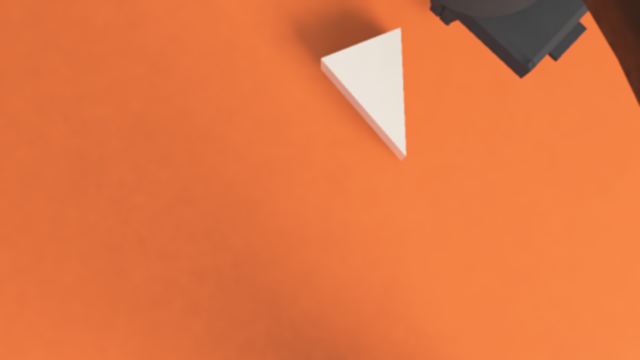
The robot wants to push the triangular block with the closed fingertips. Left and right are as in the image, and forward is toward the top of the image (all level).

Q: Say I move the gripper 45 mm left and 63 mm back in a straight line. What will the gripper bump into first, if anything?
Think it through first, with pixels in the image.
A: Path of the gripper's tip: (444, 11) to (367, 119)
Height above the table: 13 mm to 13 mm
After 28 mm, a finger hits the triangular block at (400, 40).
Answer: The triangular block
